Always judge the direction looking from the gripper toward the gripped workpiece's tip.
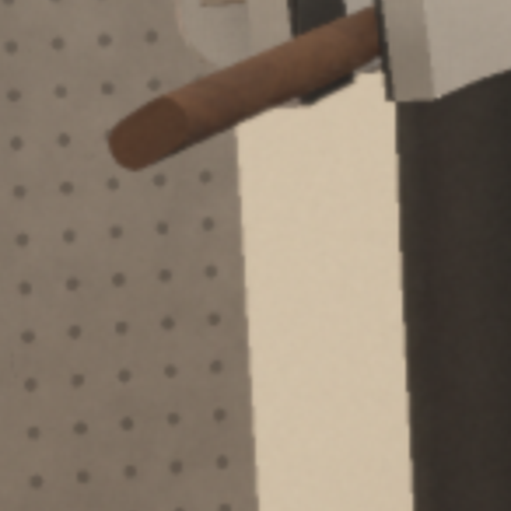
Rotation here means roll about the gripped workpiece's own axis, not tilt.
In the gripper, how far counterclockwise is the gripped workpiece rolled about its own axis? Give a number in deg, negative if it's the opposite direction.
-28
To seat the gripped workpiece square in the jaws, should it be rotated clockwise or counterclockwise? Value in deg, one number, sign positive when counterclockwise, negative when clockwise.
28
